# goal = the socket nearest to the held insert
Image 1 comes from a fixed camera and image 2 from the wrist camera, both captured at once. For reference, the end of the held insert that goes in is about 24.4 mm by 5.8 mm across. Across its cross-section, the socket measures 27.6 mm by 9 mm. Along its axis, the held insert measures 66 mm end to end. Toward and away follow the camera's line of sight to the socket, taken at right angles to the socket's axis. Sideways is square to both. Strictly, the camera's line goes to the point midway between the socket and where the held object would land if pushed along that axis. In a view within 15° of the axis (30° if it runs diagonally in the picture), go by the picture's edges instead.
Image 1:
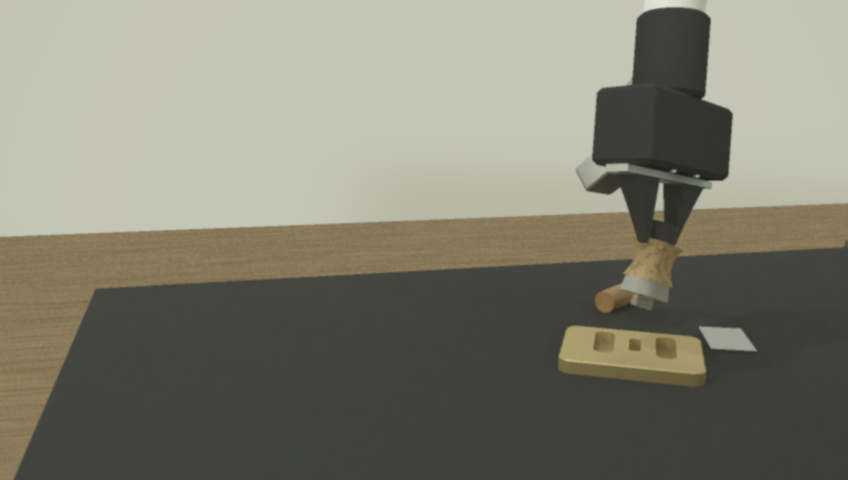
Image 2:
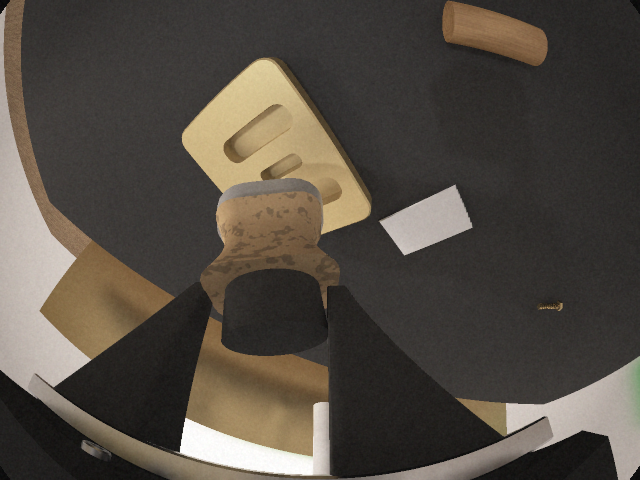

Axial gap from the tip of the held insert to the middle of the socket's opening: 28.7 mm
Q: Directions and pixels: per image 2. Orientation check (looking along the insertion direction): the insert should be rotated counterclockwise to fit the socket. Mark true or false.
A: True
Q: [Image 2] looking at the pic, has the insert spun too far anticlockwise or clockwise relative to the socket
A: clockwise
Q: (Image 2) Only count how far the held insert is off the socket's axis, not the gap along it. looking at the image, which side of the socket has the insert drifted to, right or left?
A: right
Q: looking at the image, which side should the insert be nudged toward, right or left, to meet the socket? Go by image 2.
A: left
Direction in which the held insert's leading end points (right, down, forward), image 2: [-0.16, -0.67, 0.73]
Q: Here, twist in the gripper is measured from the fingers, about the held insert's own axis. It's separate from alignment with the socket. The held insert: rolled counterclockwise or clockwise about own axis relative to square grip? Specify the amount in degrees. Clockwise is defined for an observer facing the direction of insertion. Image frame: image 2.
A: 1° clockwise
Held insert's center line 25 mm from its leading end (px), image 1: [649, 275]
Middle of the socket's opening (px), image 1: [634, 344]
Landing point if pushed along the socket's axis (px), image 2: [289, 168]
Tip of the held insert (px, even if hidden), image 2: [269, 197]
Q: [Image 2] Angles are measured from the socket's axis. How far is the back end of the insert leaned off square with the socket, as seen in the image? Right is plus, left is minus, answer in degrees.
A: 17°
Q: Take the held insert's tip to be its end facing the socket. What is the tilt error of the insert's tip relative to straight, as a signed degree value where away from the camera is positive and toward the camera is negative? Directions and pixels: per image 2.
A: +14°
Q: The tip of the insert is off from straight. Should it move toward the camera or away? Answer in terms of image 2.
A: toward
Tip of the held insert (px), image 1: [640, 307]
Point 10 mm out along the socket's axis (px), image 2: [273, 178]
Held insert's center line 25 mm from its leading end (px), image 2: [270, 234]
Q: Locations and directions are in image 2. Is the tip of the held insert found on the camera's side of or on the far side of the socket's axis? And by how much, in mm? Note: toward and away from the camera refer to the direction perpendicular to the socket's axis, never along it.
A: 3.6 mm to the camera's side
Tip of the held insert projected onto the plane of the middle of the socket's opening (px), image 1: [638, 342]
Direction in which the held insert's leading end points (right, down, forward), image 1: [-0.27, 0.96, -0.04]
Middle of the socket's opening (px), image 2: [280, 169]
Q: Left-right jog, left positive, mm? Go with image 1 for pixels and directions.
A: 2.3 mm
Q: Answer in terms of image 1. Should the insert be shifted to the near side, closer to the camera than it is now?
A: Yes
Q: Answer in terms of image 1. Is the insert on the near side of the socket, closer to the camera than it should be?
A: No
